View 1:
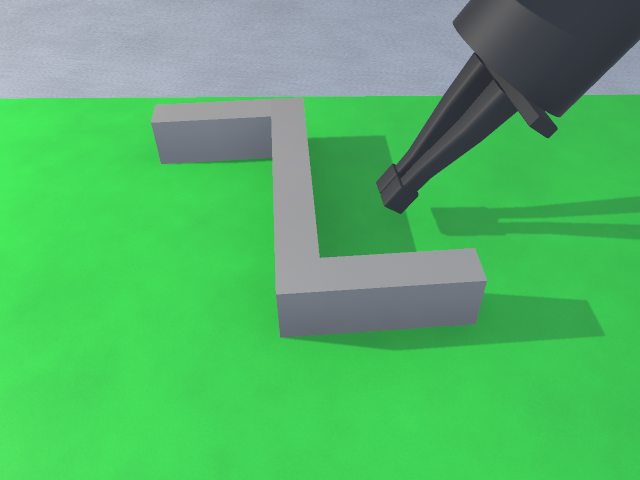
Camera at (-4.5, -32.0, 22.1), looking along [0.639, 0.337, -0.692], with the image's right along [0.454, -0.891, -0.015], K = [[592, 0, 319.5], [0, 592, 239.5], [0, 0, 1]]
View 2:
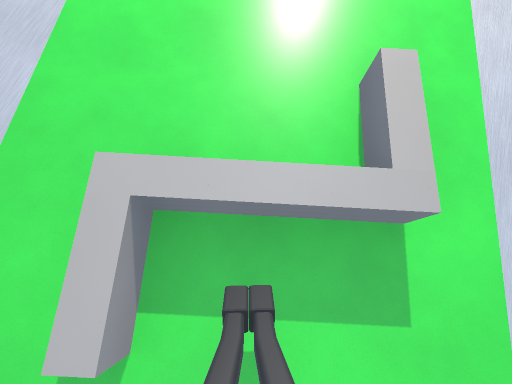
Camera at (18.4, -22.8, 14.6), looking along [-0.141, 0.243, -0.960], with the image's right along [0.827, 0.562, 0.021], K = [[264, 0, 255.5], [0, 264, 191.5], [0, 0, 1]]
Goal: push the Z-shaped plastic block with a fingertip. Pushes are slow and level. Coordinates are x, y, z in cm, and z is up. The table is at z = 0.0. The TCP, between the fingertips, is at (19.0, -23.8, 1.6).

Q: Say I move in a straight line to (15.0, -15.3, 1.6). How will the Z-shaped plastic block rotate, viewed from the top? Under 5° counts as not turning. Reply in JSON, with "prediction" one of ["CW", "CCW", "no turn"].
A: {"prediction": "no turn"}
